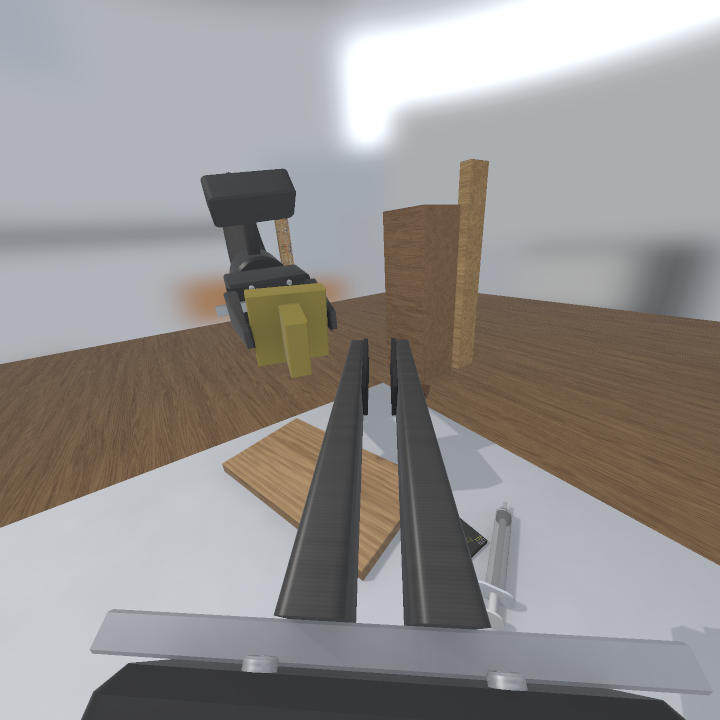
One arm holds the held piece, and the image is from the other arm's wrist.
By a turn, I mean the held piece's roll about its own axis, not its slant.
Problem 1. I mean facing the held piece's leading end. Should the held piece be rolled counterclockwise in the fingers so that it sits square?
yes
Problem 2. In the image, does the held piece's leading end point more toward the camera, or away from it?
toward
